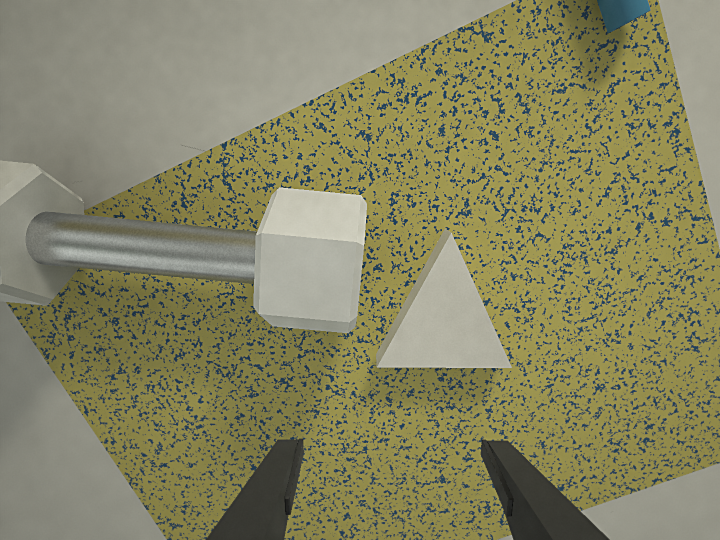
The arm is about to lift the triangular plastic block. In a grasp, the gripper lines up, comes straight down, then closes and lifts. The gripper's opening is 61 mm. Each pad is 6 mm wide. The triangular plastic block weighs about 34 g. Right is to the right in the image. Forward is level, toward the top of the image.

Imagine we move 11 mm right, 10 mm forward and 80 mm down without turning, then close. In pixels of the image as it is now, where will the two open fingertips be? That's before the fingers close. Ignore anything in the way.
(344, 331) and (459, 331)

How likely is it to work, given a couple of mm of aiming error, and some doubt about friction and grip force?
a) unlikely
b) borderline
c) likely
a

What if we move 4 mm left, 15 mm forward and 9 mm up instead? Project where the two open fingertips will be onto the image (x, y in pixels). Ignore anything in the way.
(285, 423) and (478, 424)

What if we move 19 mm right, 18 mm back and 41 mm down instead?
(359, 420) and (493, 421)

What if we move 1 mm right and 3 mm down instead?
(306, 440) and (480, 441)

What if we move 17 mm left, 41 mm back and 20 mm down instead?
(273, 499) and (419, 500)

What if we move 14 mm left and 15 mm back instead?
(264, 483) and (436, 484)

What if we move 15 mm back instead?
(305, 481) and (477, 482)

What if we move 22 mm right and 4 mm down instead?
(366, 439) and (540, 440)

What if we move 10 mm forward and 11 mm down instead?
(307, 401) and (473, 402)
